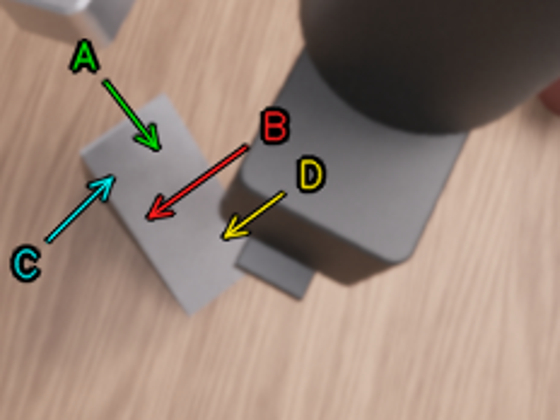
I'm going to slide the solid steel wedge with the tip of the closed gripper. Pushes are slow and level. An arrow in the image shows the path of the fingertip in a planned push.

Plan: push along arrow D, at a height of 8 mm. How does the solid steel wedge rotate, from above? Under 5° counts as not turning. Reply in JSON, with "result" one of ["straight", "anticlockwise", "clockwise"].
{"result": "clockwise"}
